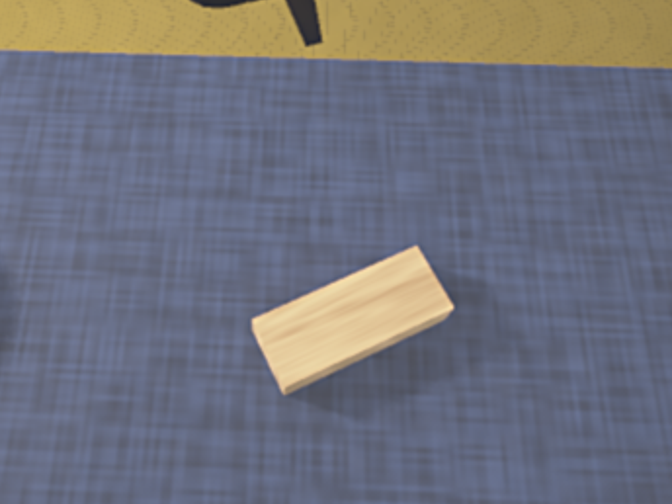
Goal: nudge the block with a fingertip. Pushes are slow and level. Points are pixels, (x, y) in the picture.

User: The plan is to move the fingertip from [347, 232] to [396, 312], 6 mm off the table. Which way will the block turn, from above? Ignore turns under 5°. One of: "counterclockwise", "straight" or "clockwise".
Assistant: clockwise

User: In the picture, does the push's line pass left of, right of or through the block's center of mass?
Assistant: Right of it

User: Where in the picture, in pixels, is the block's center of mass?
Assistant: [351, 319]

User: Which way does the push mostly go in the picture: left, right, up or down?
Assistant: down
